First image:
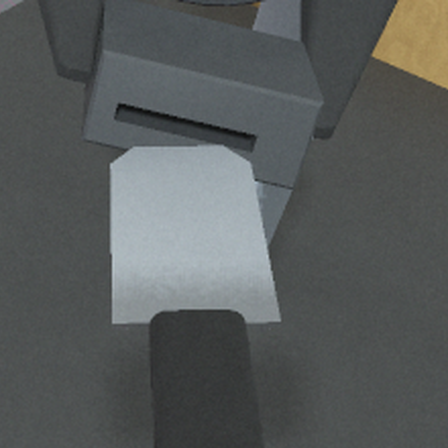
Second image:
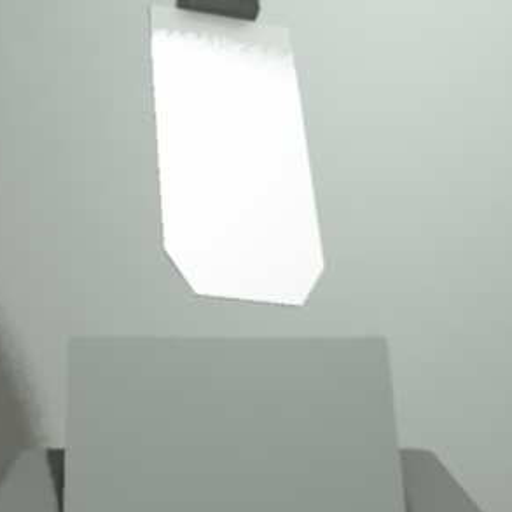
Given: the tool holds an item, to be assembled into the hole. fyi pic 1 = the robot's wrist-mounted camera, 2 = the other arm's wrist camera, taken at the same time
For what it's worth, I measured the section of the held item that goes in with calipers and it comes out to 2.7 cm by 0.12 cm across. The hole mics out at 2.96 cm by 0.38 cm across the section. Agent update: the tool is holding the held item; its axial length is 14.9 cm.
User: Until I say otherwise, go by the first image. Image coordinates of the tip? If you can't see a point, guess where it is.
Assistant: [178, 147]

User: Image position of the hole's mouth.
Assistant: [185, 127]

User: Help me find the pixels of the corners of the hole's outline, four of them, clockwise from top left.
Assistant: [117, 102], [257, 135], [252, 152], [113, 120]

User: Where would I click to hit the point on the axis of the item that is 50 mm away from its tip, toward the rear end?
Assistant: [191, 280]

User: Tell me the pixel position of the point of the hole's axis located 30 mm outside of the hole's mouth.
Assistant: [191, 185]

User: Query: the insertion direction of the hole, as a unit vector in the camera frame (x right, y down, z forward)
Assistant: [0.02, -0.58, 0.81]

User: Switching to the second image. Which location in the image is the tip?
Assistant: [248, 300]

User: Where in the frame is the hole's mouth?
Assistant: [239, 368]

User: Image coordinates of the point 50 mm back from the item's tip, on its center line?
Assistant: [224, 72]

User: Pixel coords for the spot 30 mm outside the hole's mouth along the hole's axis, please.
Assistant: [232, 207]

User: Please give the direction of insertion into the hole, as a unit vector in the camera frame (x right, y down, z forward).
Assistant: [0.00, 0.91, -0.42]

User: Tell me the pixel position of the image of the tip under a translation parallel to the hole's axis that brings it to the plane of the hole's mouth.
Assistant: [252, 367]

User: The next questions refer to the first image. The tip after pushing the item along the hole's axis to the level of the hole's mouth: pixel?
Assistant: [176, 125]

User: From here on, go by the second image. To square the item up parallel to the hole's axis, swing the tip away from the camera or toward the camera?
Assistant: away

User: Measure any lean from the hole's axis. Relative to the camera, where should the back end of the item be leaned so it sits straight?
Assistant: Toward the camera

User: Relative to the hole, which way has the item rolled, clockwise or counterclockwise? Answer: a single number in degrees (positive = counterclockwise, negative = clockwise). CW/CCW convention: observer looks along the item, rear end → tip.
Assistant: +13.7

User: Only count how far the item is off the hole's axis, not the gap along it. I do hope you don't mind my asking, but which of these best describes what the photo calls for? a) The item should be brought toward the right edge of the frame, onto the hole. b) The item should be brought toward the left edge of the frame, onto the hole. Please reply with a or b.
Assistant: b

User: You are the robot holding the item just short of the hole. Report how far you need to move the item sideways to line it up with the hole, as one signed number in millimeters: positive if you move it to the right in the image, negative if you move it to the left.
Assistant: -1.9 mm

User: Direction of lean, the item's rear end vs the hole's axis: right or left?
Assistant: left
